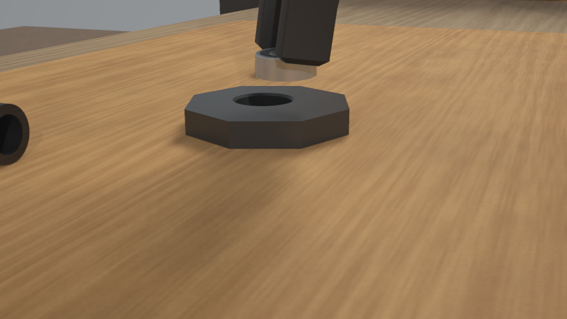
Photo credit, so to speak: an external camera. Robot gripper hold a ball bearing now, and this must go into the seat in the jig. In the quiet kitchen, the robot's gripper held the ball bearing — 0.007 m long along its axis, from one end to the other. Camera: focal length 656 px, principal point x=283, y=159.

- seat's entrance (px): x=263, y=99
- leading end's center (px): x=286, y=74
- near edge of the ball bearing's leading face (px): x=286, y=81
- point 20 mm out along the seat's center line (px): x=262, y=43
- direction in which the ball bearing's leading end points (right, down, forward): [0.02, 0.94, 0.34]
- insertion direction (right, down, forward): [0.00, 0.95, 0.31]
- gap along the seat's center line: 11.8 mm
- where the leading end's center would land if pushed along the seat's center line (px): x=286, y=109

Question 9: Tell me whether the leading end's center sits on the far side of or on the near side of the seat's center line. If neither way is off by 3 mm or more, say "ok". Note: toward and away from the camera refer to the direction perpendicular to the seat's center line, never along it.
near side

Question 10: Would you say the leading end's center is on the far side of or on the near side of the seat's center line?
near side
